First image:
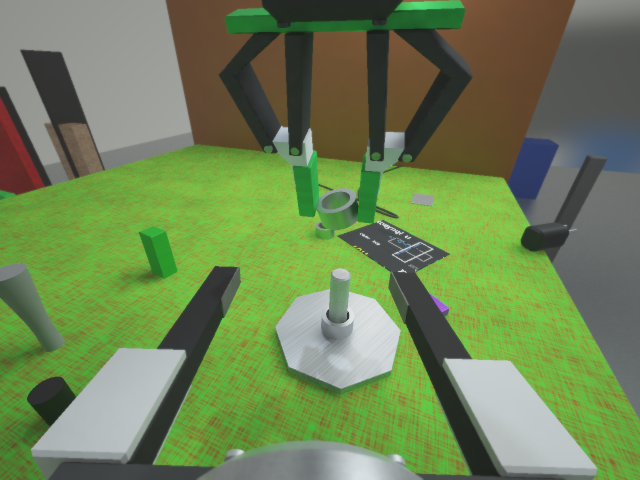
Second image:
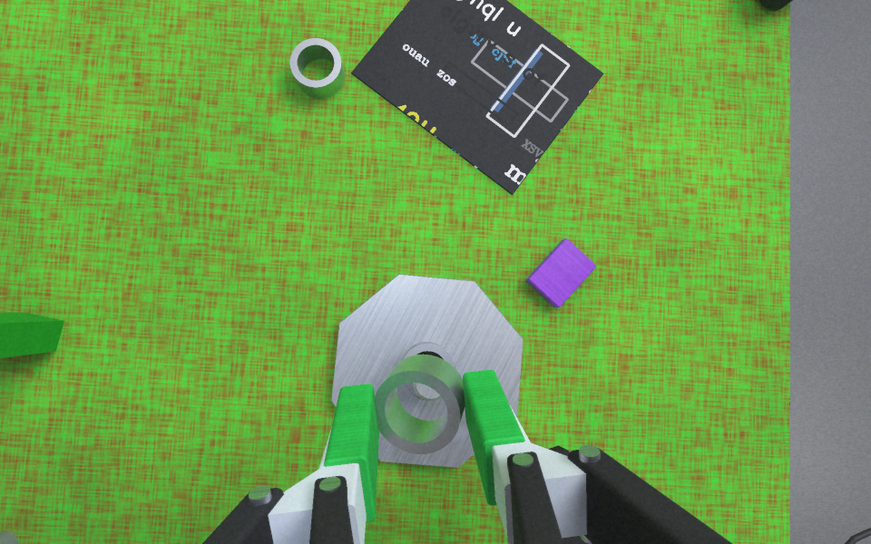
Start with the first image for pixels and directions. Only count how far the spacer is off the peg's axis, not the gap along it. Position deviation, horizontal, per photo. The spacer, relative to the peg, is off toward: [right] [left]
Left

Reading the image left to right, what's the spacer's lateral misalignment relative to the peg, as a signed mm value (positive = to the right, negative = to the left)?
-3 mm

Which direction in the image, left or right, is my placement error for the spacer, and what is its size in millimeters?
Left, 3 mm

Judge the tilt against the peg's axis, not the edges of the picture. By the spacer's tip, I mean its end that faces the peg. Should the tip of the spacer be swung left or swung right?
It should be swung left.

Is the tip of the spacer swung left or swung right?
It's swung right.

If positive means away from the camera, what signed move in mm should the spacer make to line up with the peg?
-4 mm

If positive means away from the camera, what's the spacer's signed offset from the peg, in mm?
+4 mm

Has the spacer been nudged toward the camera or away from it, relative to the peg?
Away from it

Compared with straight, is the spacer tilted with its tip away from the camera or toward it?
It's tilted with its tip away from the camera.
